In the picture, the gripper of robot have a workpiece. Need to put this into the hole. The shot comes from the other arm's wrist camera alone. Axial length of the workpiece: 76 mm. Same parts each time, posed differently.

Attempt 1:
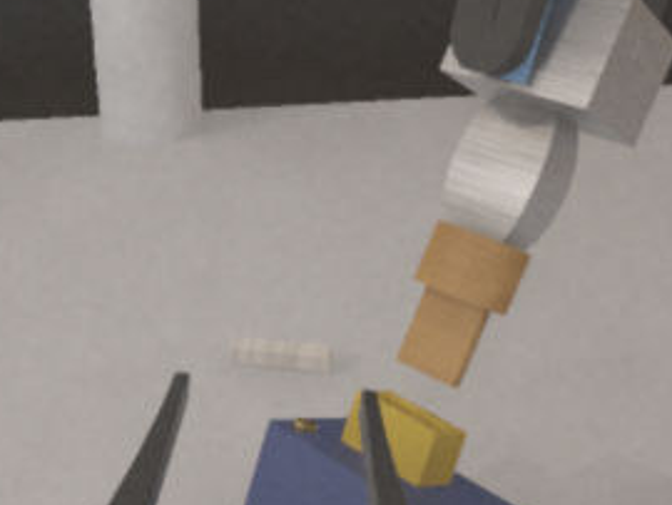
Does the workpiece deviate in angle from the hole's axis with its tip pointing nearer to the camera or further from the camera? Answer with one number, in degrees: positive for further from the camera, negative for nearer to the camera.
-6
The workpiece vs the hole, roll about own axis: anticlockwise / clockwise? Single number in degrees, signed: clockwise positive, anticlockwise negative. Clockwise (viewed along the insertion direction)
-7
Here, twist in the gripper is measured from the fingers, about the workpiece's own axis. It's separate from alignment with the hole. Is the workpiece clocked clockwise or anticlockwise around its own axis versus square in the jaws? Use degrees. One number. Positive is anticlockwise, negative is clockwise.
7
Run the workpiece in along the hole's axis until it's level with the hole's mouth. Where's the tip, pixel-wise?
(411, 420)
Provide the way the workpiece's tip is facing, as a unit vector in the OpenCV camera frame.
[-0.36, 0.92, 0.16]

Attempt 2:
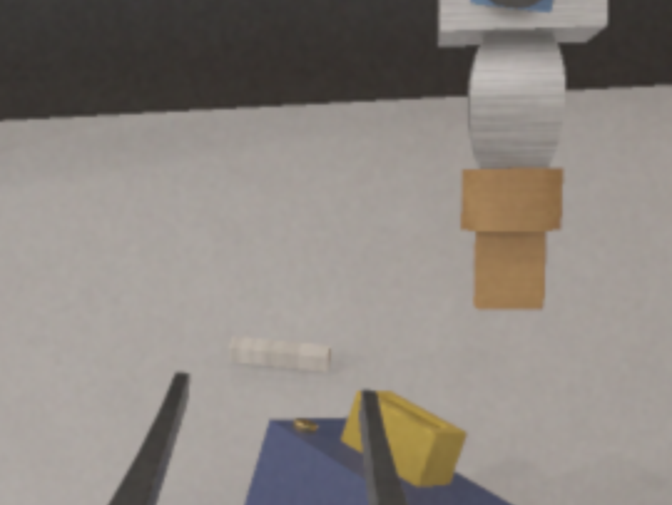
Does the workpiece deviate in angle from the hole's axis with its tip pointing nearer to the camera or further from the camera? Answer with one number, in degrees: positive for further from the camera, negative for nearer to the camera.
-1
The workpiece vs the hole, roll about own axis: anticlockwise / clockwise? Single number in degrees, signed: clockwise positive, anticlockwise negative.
-39
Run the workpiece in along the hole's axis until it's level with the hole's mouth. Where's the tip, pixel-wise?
(470, 416)
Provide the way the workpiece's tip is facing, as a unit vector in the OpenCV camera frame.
[0.01, 0.98, 0.18]

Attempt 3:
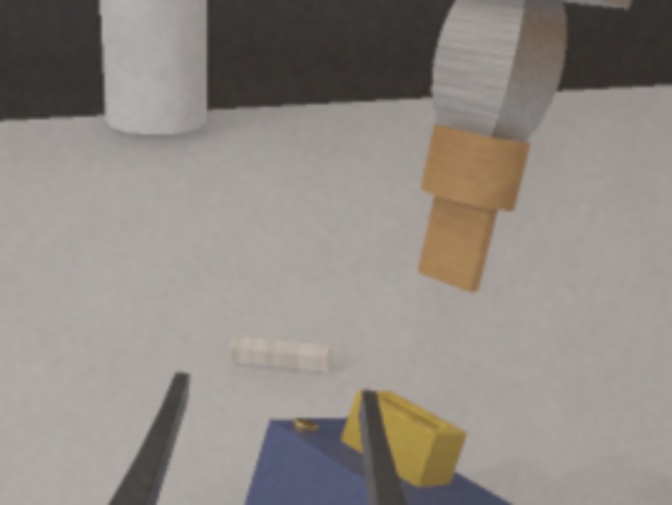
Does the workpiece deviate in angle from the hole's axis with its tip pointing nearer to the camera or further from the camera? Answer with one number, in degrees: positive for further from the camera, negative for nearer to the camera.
3
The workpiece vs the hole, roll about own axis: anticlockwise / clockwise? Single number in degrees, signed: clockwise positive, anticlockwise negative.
3
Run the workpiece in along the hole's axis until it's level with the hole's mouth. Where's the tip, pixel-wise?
(402, 416)
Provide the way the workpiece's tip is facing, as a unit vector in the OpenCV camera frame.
[-0.17, 0.94, 0.28]

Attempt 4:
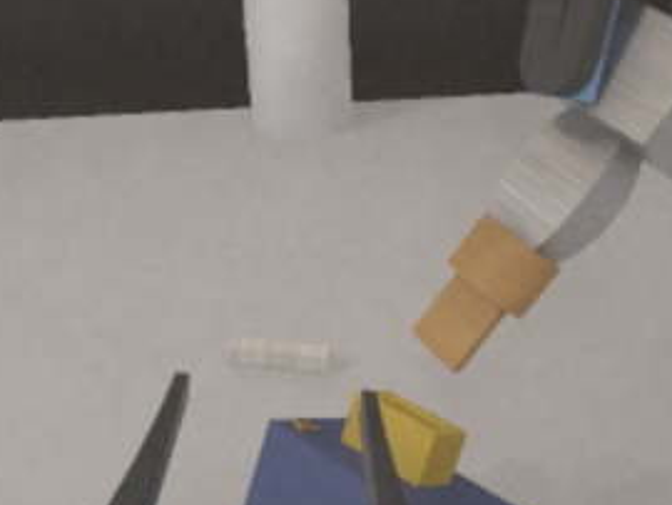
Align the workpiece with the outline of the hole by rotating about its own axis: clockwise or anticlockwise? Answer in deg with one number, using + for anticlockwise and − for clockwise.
0
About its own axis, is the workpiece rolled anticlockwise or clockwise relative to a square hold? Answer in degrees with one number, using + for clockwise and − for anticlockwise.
-8
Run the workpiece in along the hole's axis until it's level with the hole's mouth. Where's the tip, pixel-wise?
(415, 408)
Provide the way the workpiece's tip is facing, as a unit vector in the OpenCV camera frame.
[-0.57, 0.78, 0.27]

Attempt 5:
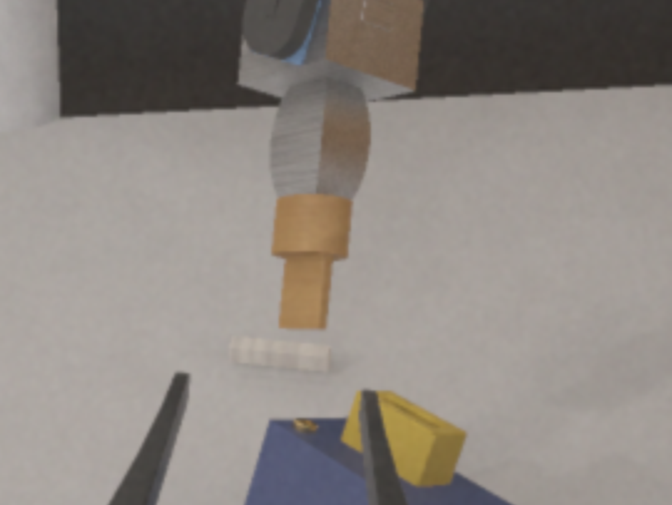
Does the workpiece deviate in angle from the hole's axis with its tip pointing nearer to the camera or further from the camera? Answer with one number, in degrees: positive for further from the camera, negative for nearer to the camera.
-15
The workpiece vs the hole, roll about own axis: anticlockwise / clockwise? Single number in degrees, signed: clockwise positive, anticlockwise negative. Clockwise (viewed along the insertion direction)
7
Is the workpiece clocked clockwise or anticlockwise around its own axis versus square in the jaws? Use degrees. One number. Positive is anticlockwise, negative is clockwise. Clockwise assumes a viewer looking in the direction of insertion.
-12
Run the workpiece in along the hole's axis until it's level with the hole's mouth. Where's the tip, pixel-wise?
(294, 352)
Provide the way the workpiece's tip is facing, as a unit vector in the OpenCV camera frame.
[-0.10, 0.99, -0.03]

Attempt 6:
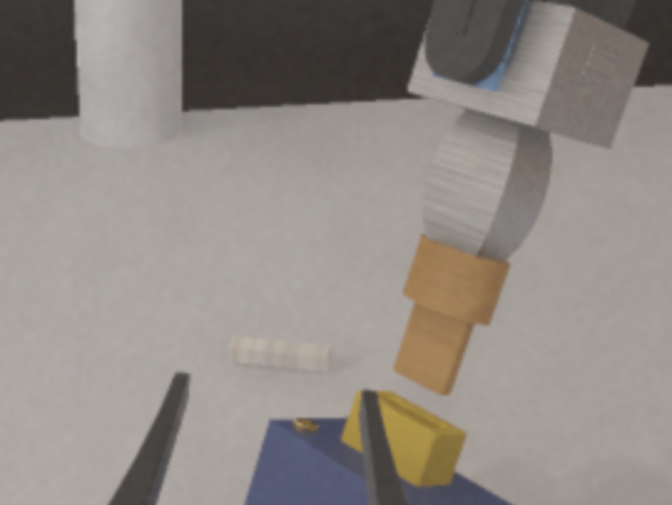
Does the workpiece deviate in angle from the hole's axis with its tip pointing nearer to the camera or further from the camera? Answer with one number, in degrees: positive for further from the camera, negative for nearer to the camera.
0
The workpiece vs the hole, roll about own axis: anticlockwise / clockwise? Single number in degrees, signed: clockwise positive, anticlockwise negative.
0
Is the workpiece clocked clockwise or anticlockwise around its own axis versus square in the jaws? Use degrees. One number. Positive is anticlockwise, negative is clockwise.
0
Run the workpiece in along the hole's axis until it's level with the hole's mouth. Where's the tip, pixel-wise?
(411, 410)
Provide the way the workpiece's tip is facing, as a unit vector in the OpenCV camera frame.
[-0.27, 0.93, 0.25]

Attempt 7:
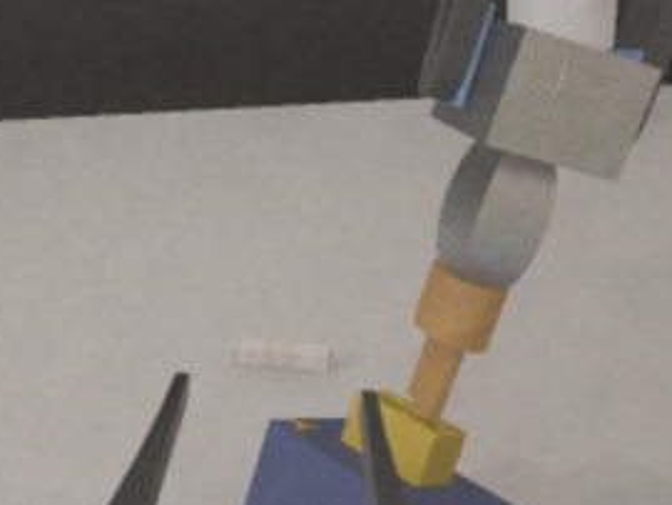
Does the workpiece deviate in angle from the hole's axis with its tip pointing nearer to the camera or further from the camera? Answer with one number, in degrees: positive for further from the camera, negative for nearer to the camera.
4
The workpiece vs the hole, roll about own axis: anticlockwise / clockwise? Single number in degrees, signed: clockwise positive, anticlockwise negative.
30
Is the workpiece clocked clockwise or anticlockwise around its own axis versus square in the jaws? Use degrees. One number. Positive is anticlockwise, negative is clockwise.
6
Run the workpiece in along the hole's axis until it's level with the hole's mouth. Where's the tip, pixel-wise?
(419, 415)
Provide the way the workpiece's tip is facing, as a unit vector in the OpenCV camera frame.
[-0.28, 0.90, 0.32]

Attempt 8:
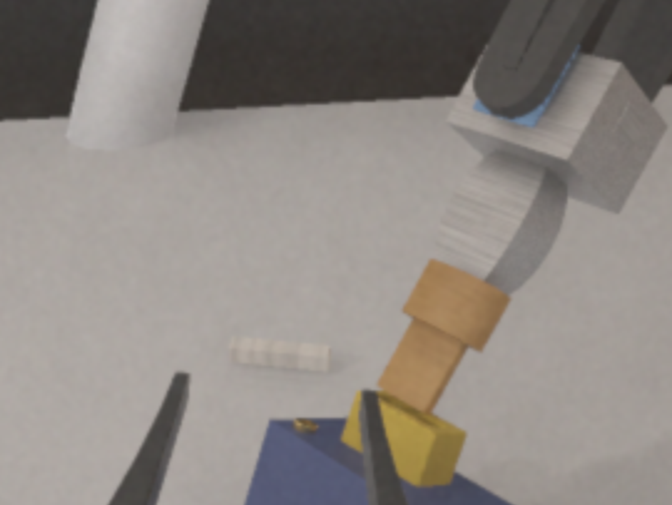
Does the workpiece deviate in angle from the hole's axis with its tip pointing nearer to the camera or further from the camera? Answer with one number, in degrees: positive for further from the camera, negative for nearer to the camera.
-13
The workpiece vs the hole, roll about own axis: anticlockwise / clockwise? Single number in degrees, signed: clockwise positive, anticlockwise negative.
0
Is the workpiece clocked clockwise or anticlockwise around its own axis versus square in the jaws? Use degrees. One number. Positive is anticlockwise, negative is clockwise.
0
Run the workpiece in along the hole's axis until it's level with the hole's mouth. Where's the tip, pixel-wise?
(400, 405)
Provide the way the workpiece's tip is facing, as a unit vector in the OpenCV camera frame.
[-0.48, 0.88, 0.06]
